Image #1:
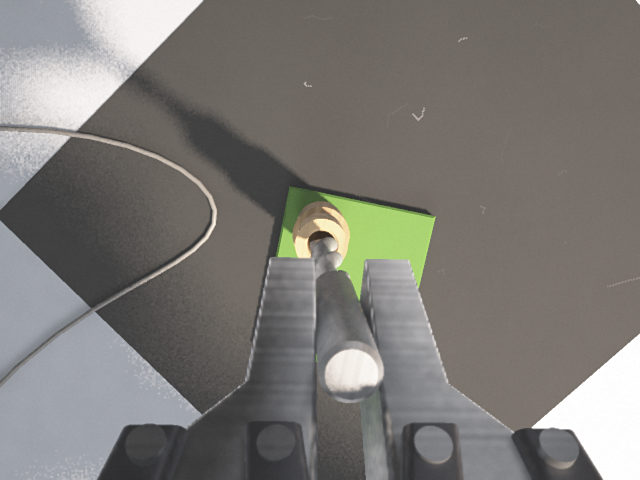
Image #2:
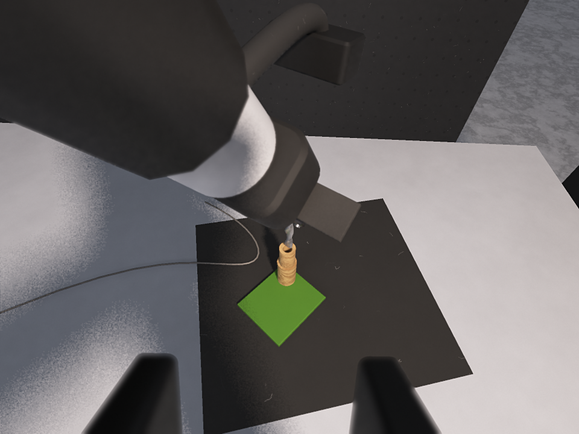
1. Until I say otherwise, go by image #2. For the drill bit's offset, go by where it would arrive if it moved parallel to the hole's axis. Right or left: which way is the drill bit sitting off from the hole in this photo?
right
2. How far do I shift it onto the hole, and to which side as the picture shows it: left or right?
0.7 mm to the left
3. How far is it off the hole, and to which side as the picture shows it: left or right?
0.7 mm to the right
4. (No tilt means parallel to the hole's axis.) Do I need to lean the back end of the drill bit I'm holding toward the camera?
No.
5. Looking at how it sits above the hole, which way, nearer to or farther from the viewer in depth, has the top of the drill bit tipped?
Toward the viewer
